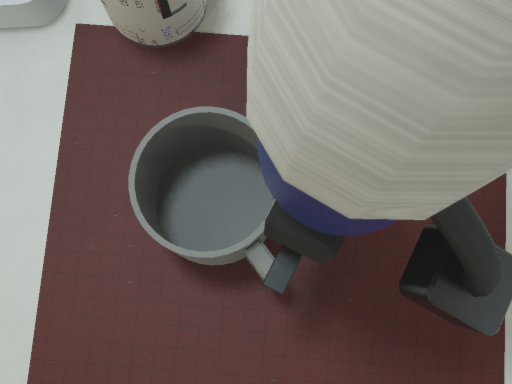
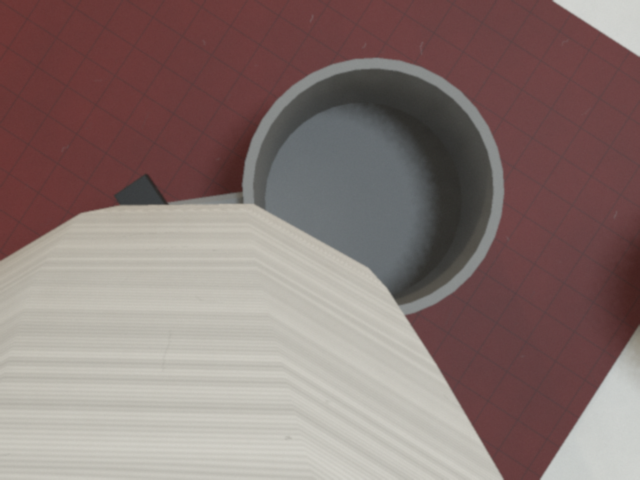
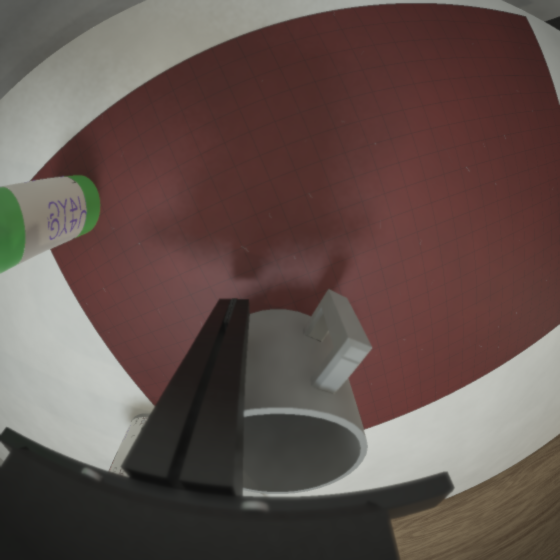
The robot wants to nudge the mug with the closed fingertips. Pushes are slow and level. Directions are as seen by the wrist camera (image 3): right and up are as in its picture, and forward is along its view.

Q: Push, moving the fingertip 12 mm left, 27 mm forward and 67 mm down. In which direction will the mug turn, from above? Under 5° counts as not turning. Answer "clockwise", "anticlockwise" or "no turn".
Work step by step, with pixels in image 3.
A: The push goes from (235, 305) to (226, 401).
In image 3, it goes mostly down.
The center of mass is at (282, 391). Projected to the push's height, it's at (281, 385).
The push's line passes left of the center of mass.
Pushing down, left of the center of mass, turns it counterclockwise.
Answer: anticlockwise
